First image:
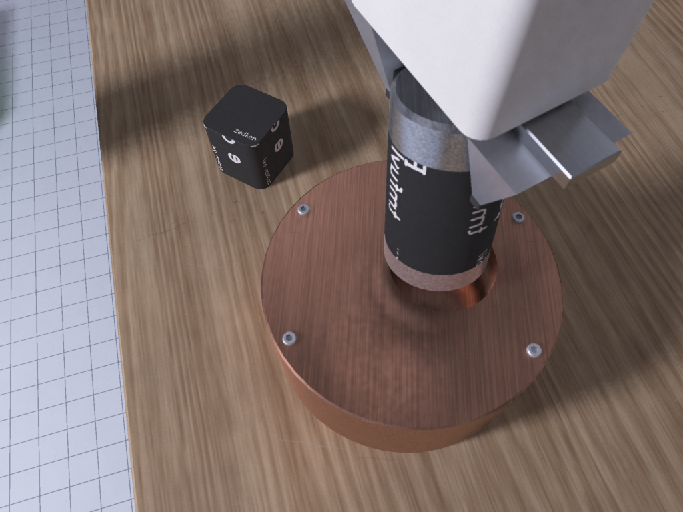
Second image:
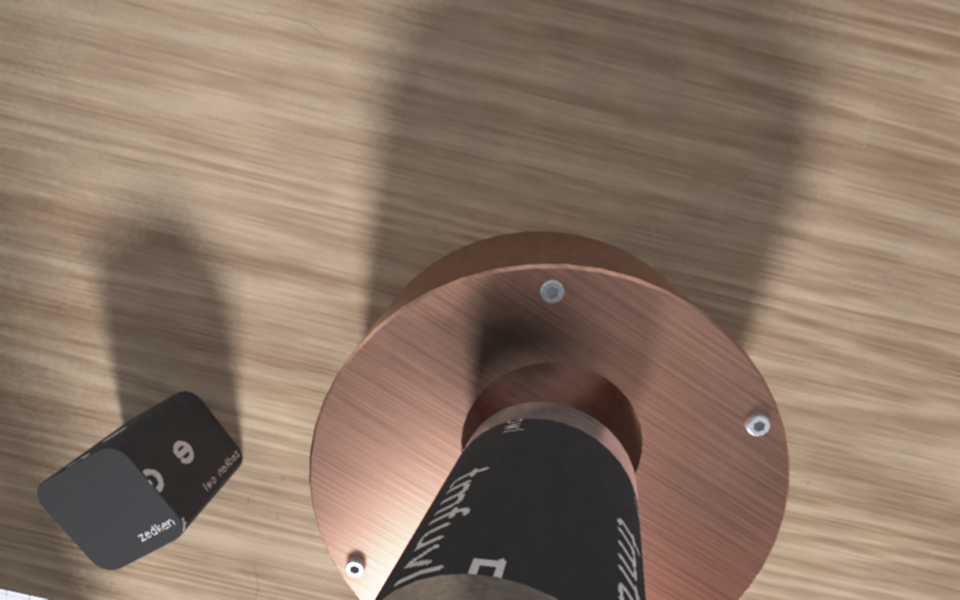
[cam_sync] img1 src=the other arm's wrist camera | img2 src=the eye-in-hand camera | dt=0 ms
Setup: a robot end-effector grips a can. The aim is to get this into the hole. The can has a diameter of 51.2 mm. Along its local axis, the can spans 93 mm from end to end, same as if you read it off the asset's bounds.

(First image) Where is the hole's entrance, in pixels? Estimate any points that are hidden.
(442, 261)
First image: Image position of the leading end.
(435, 252)
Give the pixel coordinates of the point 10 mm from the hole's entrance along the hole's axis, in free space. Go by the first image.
(445, 252)
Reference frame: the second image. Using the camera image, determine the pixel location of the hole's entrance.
(551, 446)
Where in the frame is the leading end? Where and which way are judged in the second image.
(546, 482)
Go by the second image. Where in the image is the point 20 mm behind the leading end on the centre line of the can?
(536, 521)
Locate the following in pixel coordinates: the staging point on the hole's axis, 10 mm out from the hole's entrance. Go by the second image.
(553, 464)
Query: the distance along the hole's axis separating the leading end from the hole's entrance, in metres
0.011
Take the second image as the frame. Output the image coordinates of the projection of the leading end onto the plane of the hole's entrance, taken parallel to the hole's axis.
(544, 460)
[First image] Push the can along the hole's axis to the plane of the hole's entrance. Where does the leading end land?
(432, 263)
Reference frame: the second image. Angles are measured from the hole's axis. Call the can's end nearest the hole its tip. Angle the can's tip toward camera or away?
toward
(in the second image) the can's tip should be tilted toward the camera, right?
yes
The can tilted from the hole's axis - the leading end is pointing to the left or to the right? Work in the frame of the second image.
Right
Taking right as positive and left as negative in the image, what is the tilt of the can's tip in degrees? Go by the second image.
10°
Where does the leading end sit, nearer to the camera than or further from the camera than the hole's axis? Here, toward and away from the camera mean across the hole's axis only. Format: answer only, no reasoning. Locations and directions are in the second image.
Further
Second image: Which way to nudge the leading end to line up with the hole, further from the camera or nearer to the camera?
Nearer
